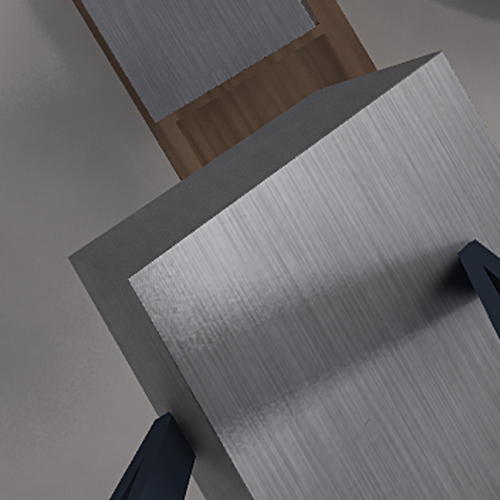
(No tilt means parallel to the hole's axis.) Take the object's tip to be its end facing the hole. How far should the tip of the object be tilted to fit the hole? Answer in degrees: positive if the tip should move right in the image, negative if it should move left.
+27°

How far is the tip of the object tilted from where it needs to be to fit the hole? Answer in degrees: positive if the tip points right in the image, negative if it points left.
-27°

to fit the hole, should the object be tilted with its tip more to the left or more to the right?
right

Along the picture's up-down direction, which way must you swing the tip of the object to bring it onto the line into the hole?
Upward

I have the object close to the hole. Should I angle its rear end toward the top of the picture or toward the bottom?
Bottom

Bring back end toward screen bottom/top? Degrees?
Toward screen bottom, 16°

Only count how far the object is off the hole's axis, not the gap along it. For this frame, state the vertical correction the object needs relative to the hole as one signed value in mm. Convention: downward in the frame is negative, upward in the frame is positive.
+1.4 mm

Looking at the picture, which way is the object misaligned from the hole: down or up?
Down

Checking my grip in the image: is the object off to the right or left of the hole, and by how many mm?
Right, 0.8 mm

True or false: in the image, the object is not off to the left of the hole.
True

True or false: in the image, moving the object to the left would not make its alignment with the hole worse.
True
